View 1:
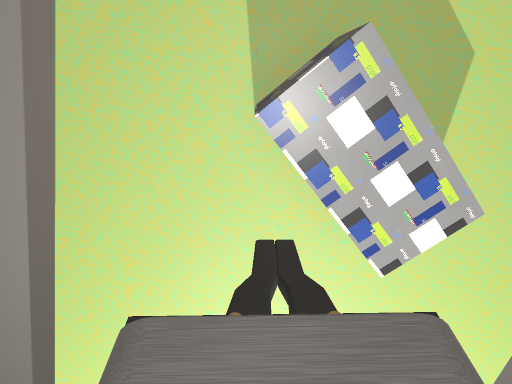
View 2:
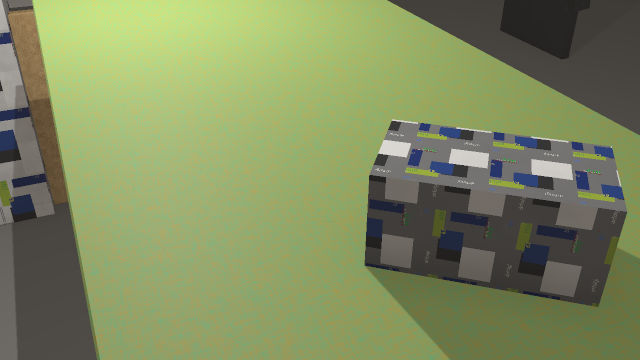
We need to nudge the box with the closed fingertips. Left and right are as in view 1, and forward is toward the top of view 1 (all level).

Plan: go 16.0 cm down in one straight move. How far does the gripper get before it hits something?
About 14.8 cm
